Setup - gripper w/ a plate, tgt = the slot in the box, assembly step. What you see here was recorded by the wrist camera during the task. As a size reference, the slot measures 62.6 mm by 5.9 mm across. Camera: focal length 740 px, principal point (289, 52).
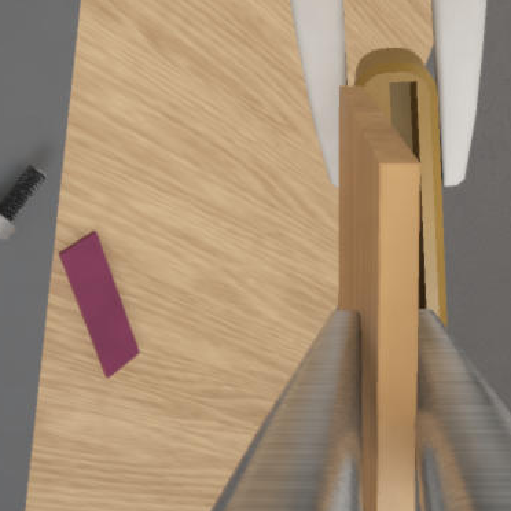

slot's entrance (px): (409, 219)
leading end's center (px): (350, 222)
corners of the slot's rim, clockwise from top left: (389, 82), (416, 81), (428, 352), (402, 352)
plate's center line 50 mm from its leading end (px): (378, 326)
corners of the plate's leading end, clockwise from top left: (338, 85), (362, 85), (360, 354), (337, 354)
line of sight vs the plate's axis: 19°
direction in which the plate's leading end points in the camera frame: [-0.01, -0.10, 1.00]
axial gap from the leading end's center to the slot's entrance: 1.8 mm
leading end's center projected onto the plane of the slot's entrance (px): (350, 219)
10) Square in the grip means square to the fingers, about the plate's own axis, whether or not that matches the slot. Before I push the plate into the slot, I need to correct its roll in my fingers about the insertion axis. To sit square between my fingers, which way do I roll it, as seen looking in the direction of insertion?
Counterclockwise
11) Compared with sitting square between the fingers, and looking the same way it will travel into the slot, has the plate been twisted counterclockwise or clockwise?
clockwise
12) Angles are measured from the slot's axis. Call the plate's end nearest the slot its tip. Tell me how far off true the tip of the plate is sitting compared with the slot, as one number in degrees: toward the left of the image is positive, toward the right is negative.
6°
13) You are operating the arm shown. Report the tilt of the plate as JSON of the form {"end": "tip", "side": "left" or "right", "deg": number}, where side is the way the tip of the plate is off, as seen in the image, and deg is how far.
{"end": "tip", "side": "left", "deg": 6}
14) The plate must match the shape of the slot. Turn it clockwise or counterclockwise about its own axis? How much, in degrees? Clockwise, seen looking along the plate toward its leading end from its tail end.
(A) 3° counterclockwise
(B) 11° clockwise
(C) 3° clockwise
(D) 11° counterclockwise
A
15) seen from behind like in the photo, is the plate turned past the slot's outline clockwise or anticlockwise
clockwise
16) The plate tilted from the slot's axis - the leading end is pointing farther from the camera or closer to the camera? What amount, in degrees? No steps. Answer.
0°
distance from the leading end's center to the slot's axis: 13.2 mm
